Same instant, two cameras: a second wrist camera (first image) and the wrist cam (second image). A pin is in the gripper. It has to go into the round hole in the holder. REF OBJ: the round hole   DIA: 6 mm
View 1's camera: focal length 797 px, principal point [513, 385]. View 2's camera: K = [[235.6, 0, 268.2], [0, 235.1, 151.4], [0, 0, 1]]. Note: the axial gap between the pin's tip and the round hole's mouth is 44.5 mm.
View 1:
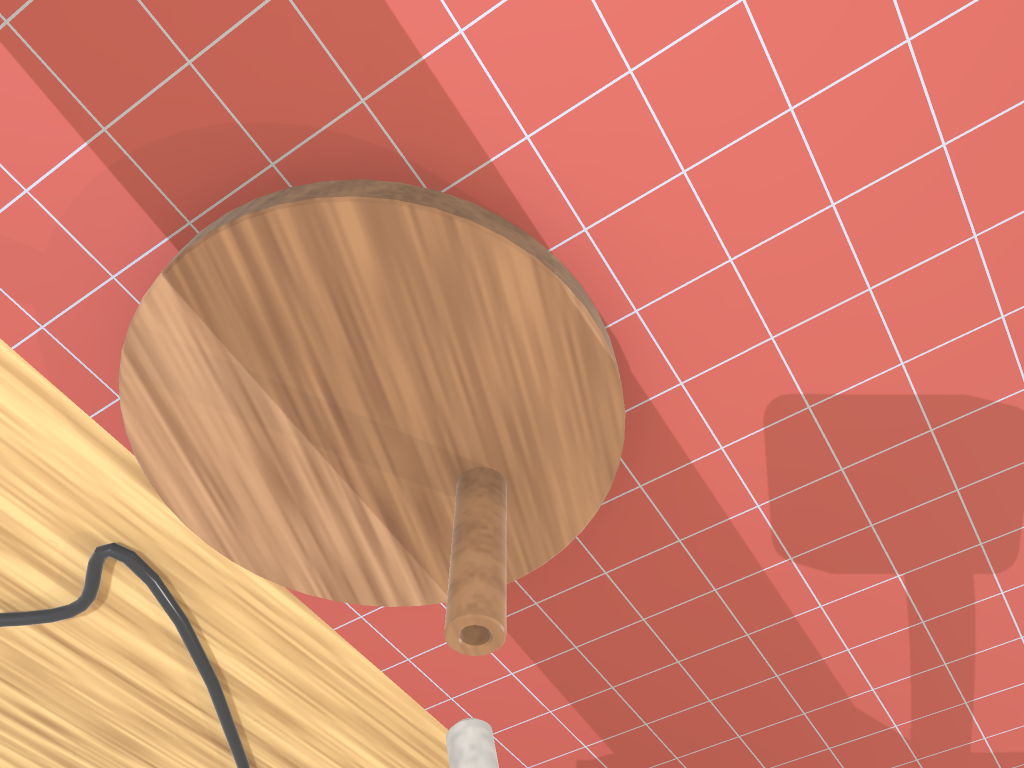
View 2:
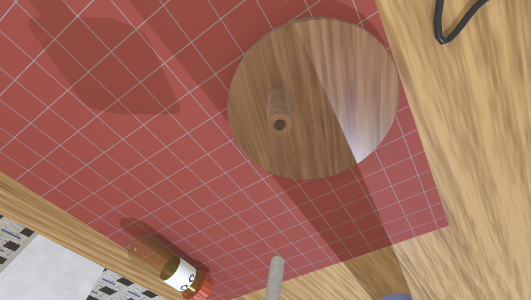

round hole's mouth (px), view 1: [475, 637]
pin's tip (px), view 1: [468, 728]
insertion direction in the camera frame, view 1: [0.00, -0.55, 0.84]
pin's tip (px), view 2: [278, 258]
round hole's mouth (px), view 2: [280, 125]
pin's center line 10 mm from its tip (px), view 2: [274, 283]
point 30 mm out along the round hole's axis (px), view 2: [284, 162]
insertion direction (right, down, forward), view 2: [0.00, -0.55, 0.84]
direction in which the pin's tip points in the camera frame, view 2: [0.17, -0.57, 0.80]
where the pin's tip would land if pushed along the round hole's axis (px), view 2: [275, 185]
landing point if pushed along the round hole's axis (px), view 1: [479, 483]
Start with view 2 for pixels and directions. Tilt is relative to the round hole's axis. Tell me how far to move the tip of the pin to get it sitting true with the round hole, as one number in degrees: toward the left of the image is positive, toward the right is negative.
10.5°
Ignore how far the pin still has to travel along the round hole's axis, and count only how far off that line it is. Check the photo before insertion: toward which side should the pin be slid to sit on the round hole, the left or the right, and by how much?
The right, 4.5 mm
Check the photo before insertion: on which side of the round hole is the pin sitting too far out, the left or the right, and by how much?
The left, 4.5 mm
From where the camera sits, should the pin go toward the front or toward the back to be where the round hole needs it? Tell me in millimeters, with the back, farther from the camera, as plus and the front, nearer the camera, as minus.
-37.8 mm
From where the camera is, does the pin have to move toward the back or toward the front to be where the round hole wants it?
front
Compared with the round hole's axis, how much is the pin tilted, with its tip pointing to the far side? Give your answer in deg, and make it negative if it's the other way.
-1.7
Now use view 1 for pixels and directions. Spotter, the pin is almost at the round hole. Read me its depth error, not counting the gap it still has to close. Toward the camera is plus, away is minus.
+38.1 mm
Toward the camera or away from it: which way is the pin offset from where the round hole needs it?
Toward
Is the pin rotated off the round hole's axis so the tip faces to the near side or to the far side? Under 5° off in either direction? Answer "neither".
neither
